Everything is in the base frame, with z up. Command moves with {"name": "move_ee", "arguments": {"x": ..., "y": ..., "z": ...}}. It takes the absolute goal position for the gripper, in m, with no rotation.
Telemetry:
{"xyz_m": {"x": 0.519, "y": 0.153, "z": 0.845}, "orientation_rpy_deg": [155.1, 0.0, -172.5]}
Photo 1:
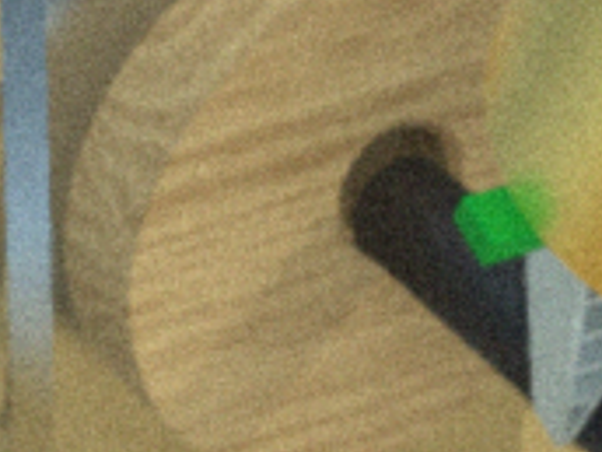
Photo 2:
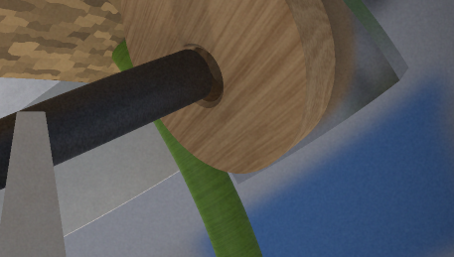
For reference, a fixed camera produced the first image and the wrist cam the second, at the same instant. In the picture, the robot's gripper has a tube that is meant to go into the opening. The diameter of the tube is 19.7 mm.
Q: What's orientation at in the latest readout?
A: [155.1, 0.0, -172.5]
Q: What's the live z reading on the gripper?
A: 0.845 m
